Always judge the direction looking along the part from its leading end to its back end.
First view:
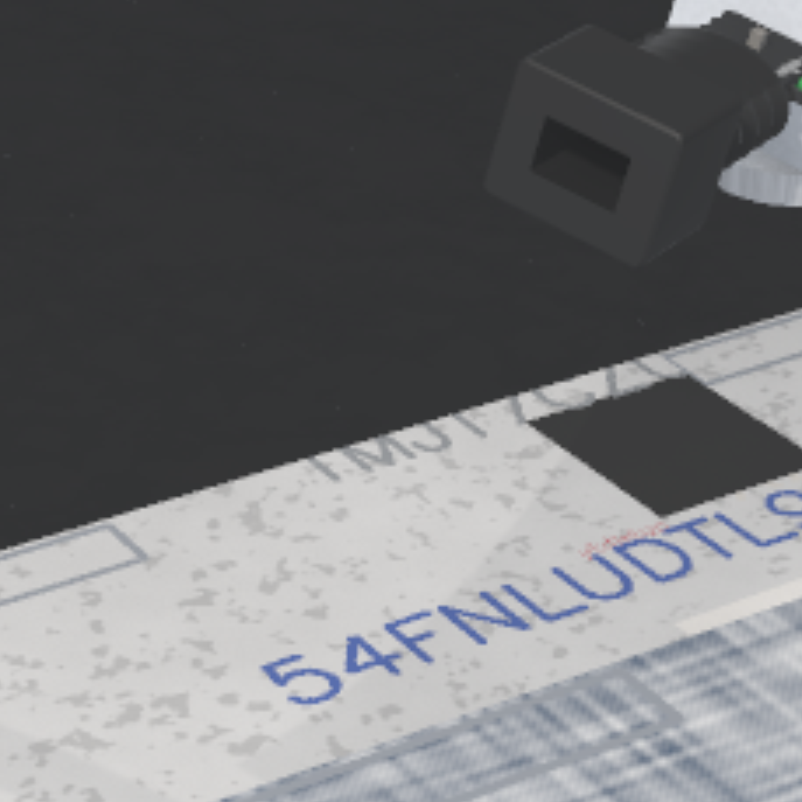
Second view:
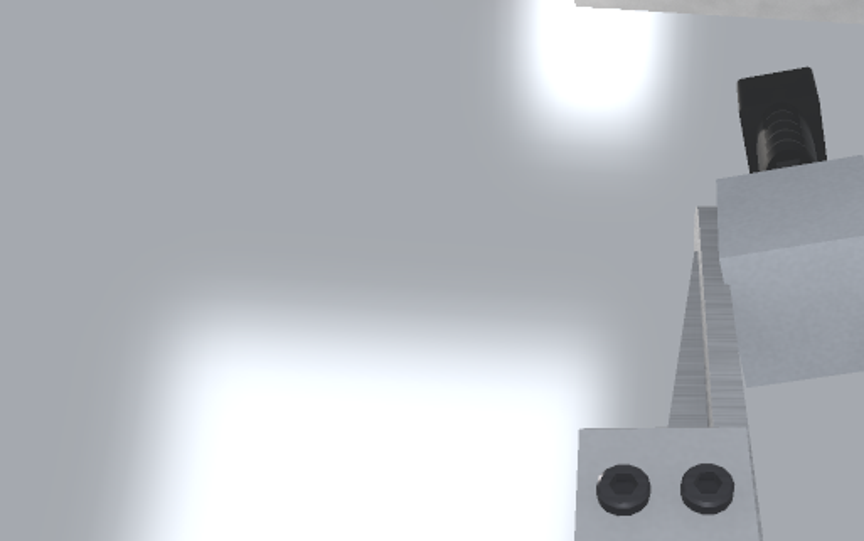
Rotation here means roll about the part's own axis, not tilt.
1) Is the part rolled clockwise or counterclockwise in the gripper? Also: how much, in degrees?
Clockwise, 13.0°
